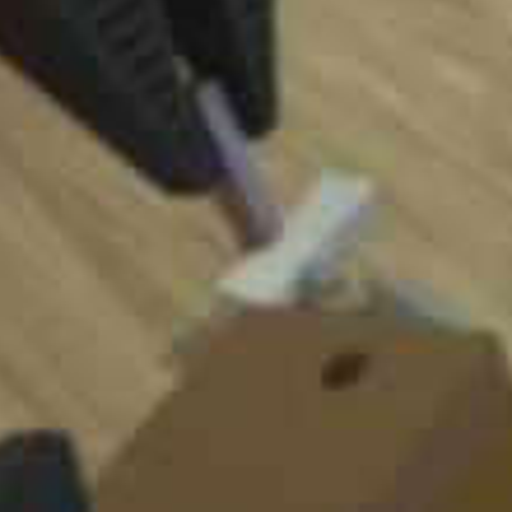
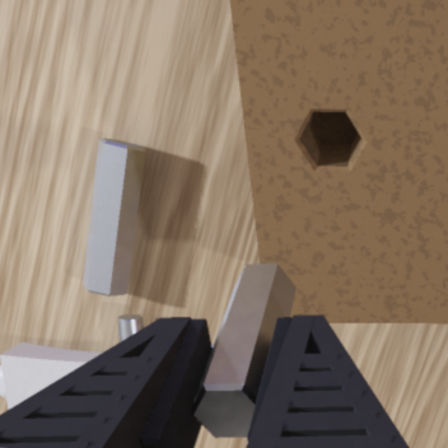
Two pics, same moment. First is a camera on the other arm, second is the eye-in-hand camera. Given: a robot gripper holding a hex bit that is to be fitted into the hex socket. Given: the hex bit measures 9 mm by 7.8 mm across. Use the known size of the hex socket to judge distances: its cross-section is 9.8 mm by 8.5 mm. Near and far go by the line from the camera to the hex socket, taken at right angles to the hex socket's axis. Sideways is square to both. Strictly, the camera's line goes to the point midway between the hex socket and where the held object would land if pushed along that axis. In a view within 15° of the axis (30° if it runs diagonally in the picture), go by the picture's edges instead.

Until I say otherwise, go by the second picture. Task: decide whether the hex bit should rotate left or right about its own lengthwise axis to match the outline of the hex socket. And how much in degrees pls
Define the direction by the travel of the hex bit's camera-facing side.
2° right
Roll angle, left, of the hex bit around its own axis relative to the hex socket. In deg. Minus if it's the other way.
2
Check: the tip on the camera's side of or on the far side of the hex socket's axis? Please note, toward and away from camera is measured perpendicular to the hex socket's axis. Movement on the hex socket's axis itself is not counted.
far side
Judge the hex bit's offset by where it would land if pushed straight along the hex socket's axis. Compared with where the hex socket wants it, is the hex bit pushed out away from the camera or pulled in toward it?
Pushed out
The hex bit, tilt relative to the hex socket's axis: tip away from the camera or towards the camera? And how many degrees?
0°
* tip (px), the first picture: (262, 241)
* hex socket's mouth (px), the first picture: (341, 369)
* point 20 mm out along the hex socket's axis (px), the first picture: (294, 273)
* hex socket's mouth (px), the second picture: (330, 140)
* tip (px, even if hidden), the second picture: (265, 286)
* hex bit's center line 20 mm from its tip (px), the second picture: (243, 363)
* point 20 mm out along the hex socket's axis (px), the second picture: (319, 191)
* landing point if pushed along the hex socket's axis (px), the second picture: (281, 231)
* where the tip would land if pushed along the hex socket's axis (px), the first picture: (304, 324)
